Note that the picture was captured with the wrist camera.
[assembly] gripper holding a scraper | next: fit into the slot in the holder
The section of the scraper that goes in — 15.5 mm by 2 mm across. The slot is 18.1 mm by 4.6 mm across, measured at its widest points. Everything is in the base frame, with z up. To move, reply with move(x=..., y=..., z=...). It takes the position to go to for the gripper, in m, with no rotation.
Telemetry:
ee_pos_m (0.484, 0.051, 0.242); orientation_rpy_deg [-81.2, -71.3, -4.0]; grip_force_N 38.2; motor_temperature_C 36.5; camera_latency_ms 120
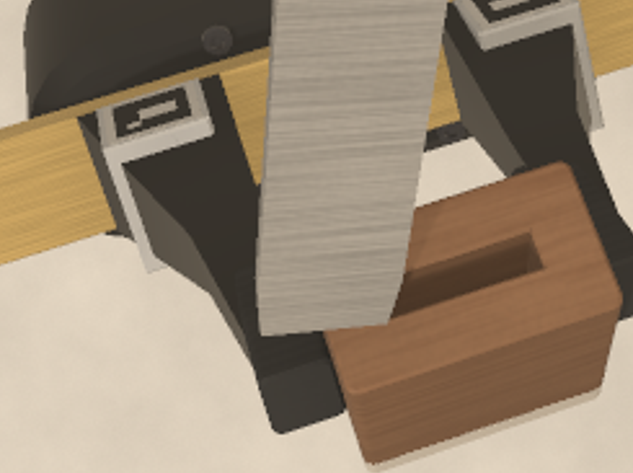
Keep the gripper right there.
move(x=0.484, y=0.051, z=0.242)
